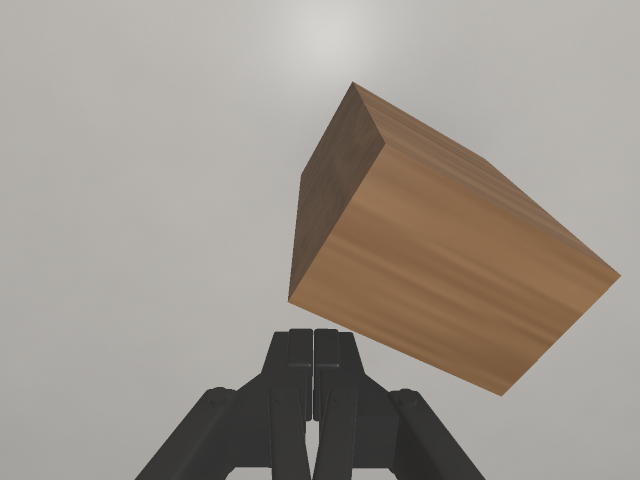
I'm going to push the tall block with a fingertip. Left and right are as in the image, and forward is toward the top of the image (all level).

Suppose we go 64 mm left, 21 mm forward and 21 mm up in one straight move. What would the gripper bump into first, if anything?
Nothing
